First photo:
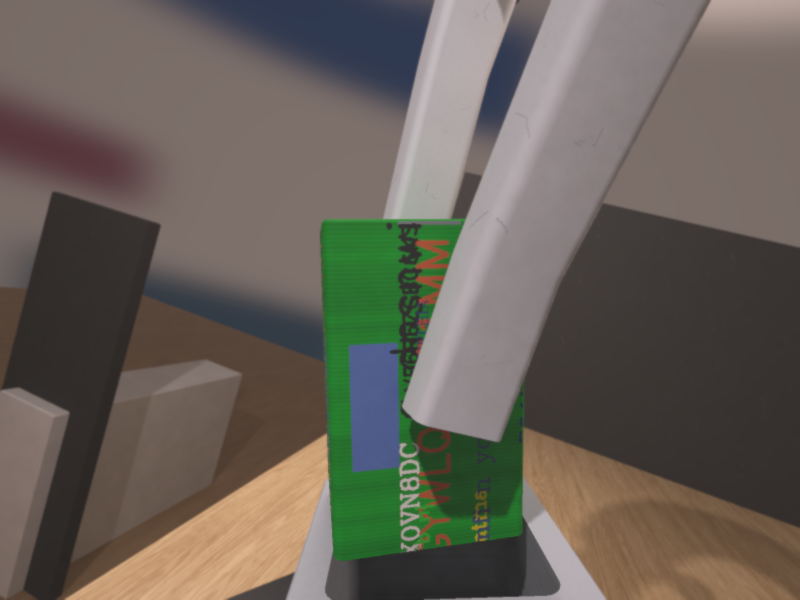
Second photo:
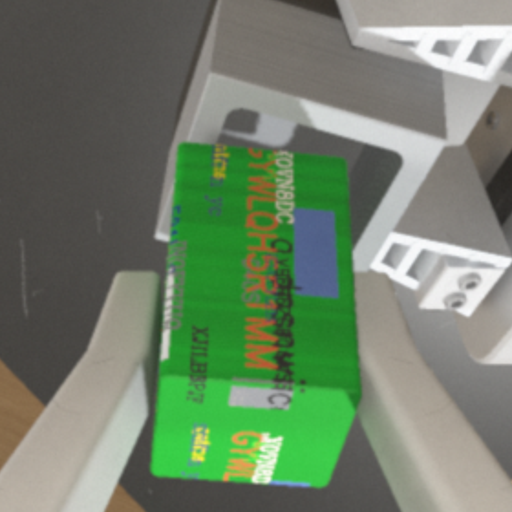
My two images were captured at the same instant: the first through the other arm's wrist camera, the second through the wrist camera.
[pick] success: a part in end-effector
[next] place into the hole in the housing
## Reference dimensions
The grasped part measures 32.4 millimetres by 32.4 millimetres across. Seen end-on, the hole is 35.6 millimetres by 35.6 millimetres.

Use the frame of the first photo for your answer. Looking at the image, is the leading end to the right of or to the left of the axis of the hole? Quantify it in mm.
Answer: 3.9 mm left
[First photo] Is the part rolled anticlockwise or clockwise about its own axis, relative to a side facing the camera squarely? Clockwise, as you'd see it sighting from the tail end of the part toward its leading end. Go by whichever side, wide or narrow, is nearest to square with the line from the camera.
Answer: anticlockwise
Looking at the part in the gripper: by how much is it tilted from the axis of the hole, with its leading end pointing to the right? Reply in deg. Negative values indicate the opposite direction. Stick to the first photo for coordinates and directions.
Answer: 0
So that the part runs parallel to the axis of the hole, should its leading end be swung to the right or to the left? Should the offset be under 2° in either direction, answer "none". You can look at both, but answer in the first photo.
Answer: none
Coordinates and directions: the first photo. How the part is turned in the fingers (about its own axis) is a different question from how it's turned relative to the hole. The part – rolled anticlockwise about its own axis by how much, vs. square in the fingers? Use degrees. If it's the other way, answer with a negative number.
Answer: -7
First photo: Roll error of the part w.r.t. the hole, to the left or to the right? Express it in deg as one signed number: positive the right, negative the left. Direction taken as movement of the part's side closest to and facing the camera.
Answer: 10
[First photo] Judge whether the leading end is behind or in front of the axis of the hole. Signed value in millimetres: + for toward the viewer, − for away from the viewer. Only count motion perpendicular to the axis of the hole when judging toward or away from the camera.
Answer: -6.5
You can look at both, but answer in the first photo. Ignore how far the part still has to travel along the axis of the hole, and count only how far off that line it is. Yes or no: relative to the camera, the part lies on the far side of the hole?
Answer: Yes
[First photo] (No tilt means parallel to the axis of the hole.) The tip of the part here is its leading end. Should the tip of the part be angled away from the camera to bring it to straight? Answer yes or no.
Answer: no
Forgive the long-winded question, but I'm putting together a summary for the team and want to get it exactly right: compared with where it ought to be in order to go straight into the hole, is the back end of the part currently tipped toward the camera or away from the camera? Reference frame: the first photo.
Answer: Toward
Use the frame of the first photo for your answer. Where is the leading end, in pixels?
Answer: [412, 497]
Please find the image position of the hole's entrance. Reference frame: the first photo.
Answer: [433, 530]
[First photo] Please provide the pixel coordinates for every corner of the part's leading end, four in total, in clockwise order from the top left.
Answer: [327, 467], [463, 453], [525, 536], [333, 564]
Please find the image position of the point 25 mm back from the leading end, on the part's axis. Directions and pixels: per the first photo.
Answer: [410, 374]
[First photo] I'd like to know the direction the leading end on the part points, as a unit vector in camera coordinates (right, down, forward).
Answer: [0.02, 0.99, 0.10]
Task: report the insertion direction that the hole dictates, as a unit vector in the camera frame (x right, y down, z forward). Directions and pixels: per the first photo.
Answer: [0.02, 1.00, 0.04]
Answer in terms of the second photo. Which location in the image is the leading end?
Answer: [253, 207]
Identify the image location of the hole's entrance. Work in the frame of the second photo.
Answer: [291, 193]
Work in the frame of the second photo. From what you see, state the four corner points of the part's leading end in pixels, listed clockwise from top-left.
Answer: [177, 139], [348, 156], [318, 266], [167, 253]
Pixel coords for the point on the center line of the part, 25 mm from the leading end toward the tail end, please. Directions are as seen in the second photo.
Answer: [251, 305]
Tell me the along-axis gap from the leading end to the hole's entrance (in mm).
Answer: 3.0
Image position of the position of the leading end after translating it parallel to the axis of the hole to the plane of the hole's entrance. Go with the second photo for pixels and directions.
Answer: [254, 197]
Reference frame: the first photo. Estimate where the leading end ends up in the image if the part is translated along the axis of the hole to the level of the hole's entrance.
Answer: [412, 511]
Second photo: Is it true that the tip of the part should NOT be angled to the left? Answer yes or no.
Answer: yes
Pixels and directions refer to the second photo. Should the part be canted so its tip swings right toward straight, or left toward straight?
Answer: Right
